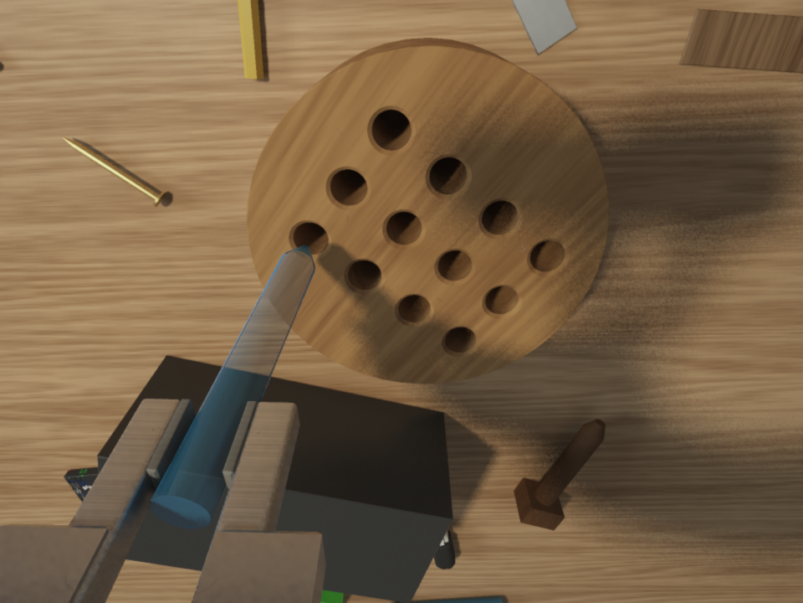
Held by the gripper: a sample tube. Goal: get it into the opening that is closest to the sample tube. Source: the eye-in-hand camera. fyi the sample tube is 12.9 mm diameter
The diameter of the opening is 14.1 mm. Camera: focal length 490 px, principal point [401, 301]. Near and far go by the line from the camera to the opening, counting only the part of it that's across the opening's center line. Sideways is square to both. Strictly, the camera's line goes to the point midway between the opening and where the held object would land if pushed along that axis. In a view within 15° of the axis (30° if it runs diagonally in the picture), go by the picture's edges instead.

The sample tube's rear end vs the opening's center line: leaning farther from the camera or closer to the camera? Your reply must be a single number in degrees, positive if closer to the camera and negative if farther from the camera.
-8
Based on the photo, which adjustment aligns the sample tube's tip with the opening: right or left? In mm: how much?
0.4 mm right
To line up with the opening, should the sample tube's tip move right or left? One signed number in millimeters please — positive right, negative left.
0.4
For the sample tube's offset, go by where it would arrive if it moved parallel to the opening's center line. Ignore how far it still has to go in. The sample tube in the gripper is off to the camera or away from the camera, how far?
To the camera, 0.8 mm.
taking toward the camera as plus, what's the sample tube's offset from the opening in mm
+0.8 mm
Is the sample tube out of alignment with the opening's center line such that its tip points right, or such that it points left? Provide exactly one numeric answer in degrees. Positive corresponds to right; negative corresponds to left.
1
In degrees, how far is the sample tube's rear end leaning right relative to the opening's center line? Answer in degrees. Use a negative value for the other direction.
-1
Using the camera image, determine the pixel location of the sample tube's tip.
[305, 248]
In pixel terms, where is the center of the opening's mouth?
[310, 240]
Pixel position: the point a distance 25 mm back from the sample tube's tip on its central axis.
[287, 287]
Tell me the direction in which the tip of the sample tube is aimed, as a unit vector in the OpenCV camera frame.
[0.09, -0.61, 0.79]
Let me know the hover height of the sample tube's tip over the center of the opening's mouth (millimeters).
9.9
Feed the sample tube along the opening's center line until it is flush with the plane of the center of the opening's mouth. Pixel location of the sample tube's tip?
[310, 238]
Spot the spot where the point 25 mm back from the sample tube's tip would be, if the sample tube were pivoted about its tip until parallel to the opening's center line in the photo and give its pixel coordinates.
[292, 280]
